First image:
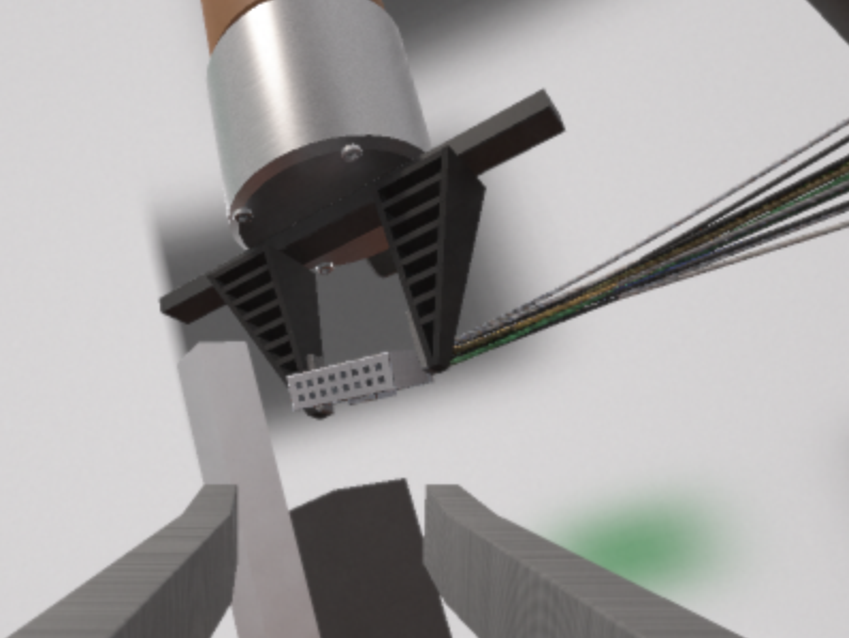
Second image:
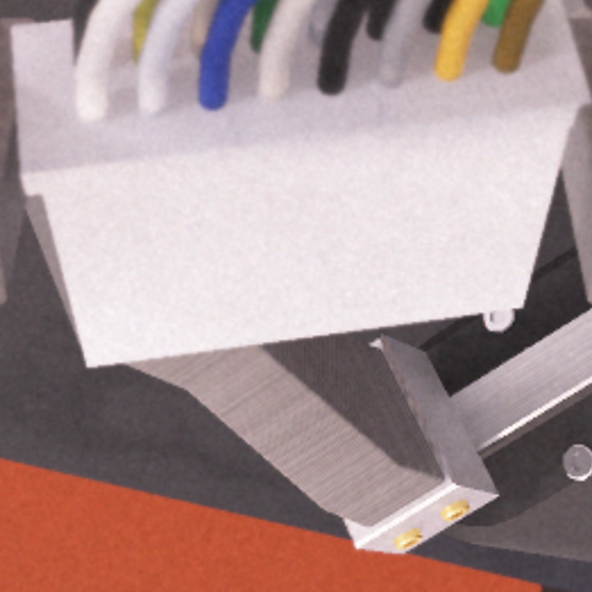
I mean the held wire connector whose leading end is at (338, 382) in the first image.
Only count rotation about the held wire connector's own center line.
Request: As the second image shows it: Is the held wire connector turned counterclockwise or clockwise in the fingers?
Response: counterclockwise
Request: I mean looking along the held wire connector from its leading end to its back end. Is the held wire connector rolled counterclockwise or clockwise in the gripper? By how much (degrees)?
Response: clockwise, 9°
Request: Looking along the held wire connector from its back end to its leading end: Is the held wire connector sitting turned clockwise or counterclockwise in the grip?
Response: counterclockwise
